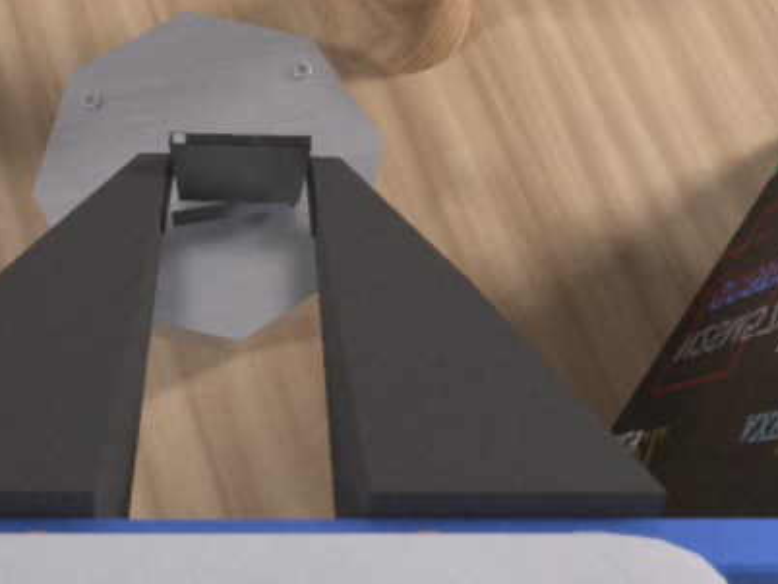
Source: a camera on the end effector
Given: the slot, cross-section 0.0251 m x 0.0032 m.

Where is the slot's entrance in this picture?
(233, 209)

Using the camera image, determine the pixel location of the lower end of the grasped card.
(239, 197)

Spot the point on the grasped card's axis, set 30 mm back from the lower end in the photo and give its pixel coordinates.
(240, 143)

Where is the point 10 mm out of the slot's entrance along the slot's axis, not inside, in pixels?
(233, 193)

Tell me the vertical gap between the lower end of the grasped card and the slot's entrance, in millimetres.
3 mm

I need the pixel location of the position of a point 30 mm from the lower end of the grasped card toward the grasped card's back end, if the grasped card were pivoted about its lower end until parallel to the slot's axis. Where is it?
(240, 143)

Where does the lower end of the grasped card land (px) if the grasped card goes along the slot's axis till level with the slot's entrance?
(239, 202)

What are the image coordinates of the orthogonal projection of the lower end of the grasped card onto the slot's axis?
(233, 204)

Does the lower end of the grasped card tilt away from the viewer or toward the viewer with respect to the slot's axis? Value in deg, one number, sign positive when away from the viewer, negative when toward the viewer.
0

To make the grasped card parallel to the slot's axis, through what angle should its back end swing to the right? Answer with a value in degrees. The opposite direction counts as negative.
0

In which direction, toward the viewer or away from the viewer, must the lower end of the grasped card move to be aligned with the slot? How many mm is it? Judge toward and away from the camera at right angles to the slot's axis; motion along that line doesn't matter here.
Toward, 1 mm

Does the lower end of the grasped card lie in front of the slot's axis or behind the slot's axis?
Behind

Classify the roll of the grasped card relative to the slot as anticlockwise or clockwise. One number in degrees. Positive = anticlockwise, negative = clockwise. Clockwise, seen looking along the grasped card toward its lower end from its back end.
-11

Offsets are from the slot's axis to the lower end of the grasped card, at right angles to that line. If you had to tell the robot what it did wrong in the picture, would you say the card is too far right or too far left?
I'd say it's too far right.

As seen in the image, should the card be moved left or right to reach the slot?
Left
